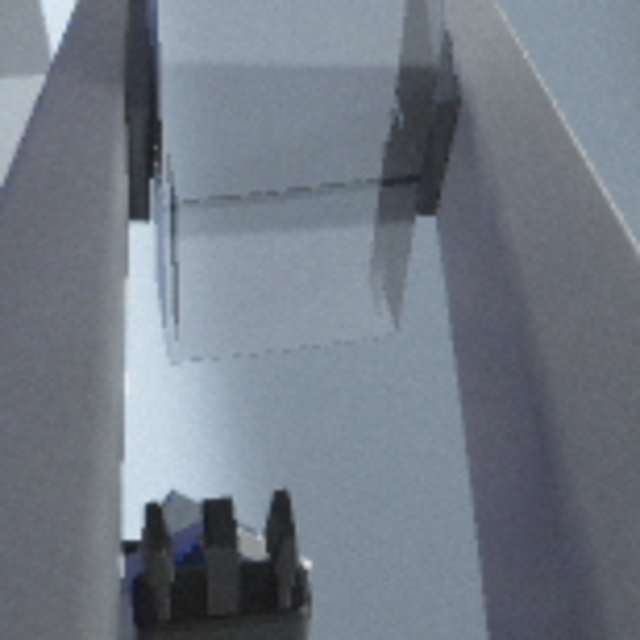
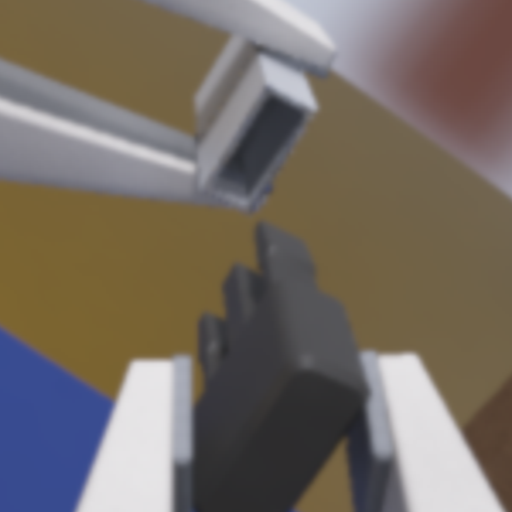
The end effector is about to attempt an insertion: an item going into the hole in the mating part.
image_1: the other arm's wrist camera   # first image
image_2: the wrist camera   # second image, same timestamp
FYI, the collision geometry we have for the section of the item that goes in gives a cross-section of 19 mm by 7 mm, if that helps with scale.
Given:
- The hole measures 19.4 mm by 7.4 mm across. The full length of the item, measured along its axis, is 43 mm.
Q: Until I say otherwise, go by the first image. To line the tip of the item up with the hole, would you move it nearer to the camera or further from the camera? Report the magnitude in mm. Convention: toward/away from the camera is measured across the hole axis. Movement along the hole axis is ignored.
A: 2 mm further
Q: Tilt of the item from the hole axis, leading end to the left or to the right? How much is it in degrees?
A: 1 deg left
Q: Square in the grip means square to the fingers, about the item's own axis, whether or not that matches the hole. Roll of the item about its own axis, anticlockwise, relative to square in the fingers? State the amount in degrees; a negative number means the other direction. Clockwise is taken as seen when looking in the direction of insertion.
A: -29
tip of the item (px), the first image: (219, 520)
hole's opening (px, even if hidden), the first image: (275, 313)
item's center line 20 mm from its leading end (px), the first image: (220, 585)
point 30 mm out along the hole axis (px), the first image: (265, 460)
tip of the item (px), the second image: (251, 282)
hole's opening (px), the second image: (258, 151)
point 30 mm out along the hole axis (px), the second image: (272, 221)
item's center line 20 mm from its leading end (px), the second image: (263, 353)
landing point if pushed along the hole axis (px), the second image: (236, 173)
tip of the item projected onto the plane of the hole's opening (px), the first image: (223, 329)
